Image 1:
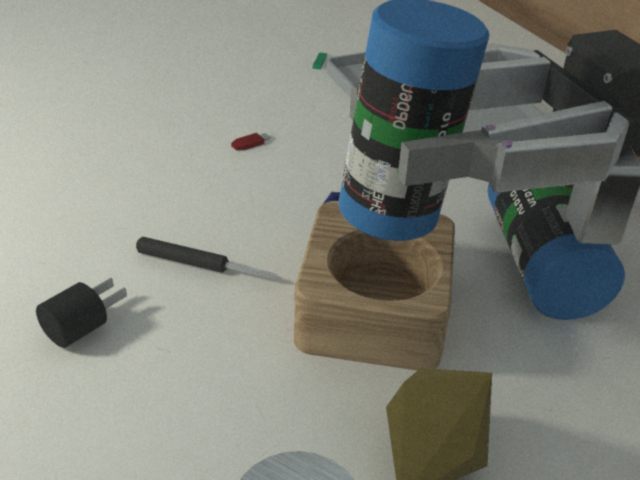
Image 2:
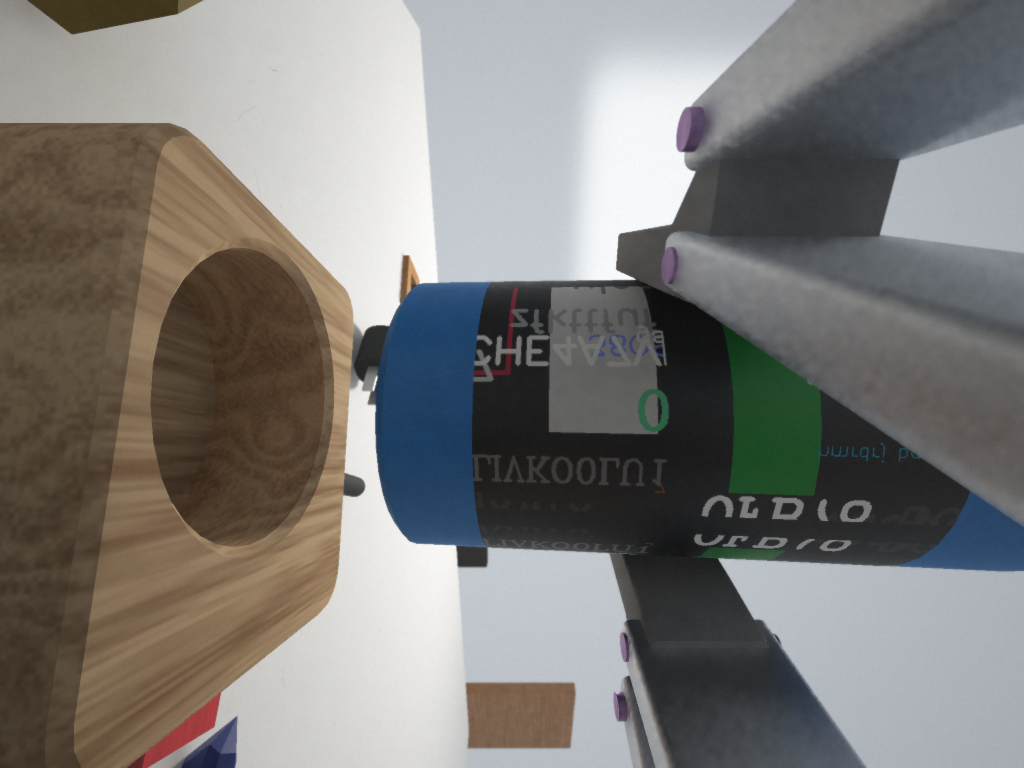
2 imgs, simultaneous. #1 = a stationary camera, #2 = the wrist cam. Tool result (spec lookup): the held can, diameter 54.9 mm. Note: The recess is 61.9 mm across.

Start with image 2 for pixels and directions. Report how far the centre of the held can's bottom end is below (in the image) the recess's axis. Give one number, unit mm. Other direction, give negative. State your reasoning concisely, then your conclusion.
Leading end at [422, 410], recess at [273, 395]
Gap along the axis ≈ 32.2 mm
Pushed straight in, it lands at [275, 410]
Its miss has a component of 14.9 px toward the bottom of the picture
Scale that way ≈ 4.58 px/mm
Offset = 14.9 / 4.58 = 3.3 mm
Answer: +3.3
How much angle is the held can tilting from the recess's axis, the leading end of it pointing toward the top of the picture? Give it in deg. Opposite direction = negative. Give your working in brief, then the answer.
Leading end at [422, 410]
50 mm back along its center line: [655, 414]
If it were straight, that would be at [649, 410]
The difference has a component of 3.3 px toward the bottom of the picture
At about 4.68 px/mm, that's 3.3 / 4.68 = 0.7 mm
Its tail end leans asin(0.7 / 50) = 1° that way, so its leading end points toward the top of the picture
Answer: +1
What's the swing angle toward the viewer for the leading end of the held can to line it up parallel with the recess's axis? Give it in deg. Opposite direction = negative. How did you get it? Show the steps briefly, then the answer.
If it were straight, the held can would be seen about 79° from end-on
It's seen about 73° from end-on
Its tail end leans 79 - 73 = 6° toward the viewer, so its leading end points away from the viewer
Answer: +6
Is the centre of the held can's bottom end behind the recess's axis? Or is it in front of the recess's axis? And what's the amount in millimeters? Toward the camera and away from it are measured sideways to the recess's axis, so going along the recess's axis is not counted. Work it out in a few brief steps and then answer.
Image 2: leading end at [422, 410], recess at [273, 395]
Image 1: leading end at [387, 212], recess at [384, 261]
Let g be the gap along the axis, d the offset away from image 2's camera, and s the offset downward in image 2
s ≈ 3.2 mm
In image 2 it looks 28.8 mm out along the axis: 0.88 g + 0.47 d - 0.01 s = 28.8
In image 1 it looks -1.3 mm across the axis (right is positive): -1.0 d - 0.09 s = -1.3
Solving: g = 32.2 mm, d = 1.0 mm
Answer: 1.0 mm behind
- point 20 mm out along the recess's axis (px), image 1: [387, 233]
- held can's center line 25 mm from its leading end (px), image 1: [396, 173]
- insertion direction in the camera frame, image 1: [-0.03, 0.79, 0.61]
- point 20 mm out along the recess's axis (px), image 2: [365, 395]
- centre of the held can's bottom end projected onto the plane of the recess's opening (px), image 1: [382, 258]
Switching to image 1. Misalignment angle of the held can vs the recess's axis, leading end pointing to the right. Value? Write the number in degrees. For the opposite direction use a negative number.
-6
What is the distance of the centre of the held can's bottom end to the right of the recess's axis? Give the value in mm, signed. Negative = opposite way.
-1.3
